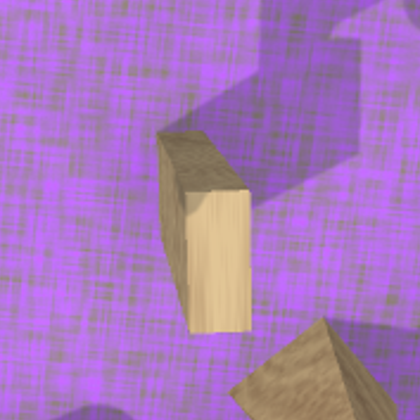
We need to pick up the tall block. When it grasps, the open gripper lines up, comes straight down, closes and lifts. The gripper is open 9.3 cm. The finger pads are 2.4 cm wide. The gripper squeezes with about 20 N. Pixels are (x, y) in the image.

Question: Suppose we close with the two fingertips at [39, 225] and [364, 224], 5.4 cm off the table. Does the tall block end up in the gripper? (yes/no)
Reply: yes
